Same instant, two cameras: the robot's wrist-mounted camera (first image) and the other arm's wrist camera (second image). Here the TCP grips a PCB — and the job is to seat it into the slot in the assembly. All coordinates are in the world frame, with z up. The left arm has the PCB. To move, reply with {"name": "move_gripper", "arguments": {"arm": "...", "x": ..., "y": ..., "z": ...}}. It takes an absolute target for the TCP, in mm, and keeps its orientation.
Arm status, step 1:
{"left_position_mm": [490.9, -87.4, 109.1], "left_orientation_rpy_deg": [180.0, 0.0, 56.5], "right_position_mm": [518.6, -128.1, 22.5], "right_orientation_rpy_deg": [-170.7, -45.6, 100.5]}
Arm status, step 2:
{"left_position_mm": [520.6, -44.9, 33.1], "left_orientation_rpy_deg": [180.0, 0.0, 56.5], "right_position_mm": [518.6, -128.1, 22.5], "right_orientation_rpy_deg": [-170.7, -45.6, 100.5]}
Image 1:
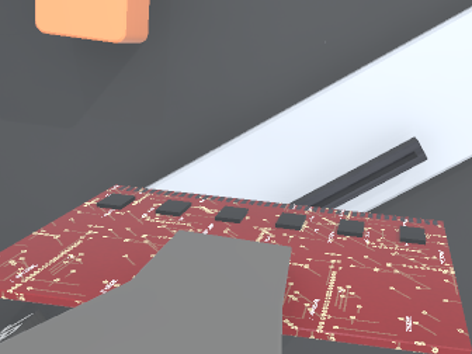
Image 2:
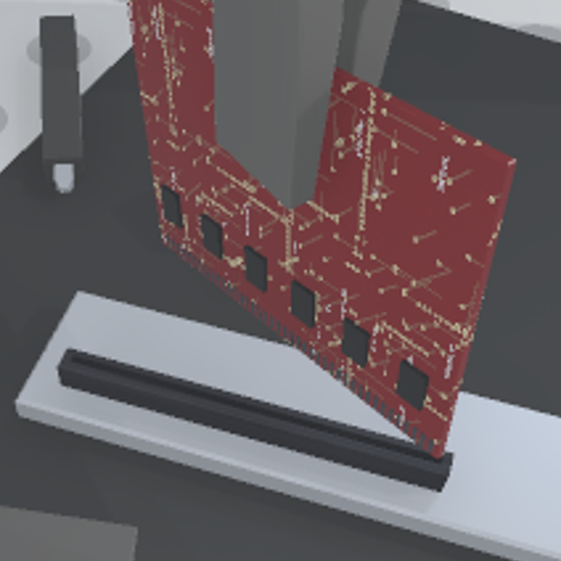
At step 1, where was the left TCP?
[490.9, -87.4, 109.1]
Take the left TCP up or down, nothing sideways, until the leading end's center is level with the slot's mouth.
{"name": "move_gripper", "arguments": {"arm": "left", "x": 520.6, "y": -44.9, "z": 18.1}}
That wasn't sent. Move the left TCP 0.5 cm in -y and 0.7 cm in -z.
{"name": "move_gripper", "arguments": {"arm": "left", "x": 520.6, "y": -49.9, "z": 26.1}}
